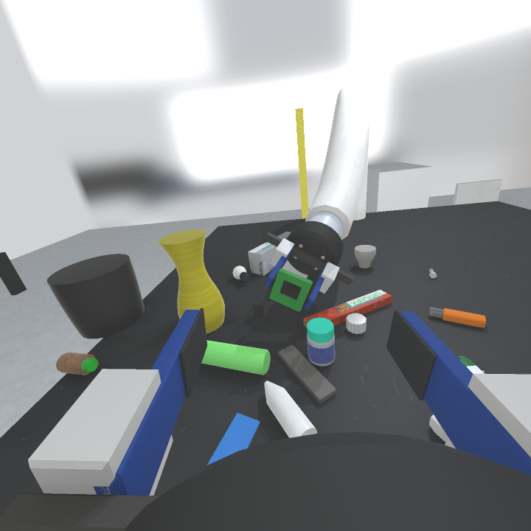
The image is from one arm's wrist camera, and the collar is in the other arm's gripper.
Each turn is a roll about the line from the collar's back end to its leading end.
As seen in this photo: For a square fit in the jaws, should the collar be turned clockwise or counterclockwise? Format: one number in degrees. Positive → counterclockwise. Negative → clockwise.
-6.6
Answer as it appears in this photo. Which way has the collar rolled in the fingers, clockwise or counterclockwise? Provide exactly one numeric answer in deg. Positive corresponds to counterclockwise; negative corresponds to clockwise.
6.6
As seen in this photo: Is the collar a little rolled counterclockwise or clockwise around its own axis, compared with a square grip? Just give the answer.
counterclockwise
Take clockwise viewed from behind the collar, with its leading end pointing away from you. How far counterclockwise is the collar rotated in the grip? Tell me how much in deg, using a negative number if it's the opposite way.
-6.6
